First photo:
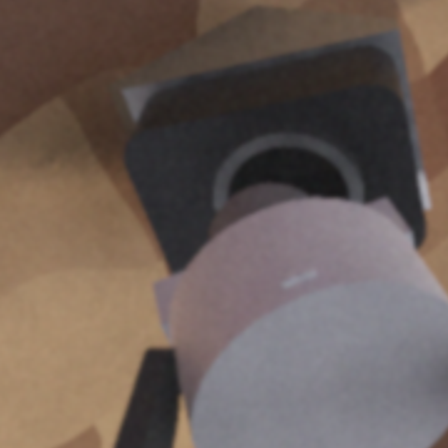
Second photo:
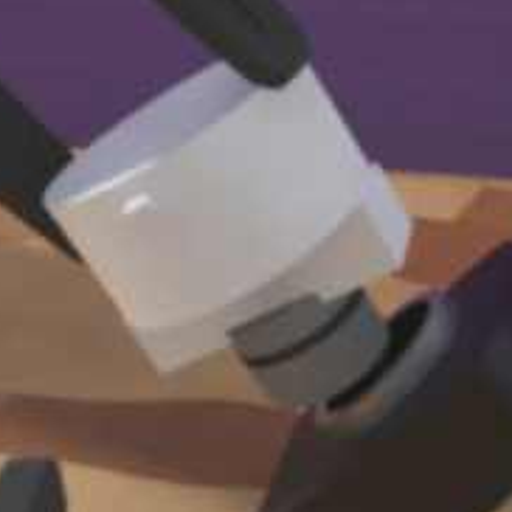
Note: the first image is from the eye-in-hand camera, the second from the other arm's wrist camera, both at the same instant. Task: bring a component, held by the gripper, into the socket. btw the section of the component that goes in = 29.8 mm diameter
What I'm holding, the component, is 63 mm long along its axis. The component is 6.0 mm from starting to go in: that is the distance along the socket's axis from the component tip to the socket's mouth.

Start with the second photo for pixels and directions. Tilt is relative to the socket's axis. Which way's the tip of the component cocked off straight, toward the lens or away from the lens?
Away
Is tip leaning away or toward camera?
away
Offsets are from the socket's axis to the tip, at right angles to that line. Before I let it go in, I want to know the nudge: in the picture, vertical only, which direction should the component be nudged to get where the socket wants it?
Up
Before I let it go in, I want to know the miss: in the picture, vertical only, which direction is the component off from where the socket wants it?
Down
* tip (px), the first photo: (264, 231)
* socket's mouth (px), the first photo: (288, 200)
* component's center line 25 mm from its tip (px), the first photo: (289, 288)
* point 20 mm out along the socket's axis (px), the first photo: (285, 245)
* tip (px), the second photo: (330, 365)
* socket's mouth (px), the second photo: (377, 355)
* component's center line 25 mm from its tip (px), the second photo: (269, 272)
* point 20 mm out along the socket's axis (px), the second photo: (309, 292)
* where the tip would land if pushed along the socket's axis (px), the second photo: (350, 383)
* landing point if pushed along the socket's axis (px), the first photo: (265, 218)
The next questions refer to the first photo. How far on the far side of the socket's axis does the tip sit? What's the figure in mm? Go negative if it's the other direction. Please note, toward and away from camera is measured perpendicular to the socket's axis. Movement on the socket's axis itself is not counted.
+6.3
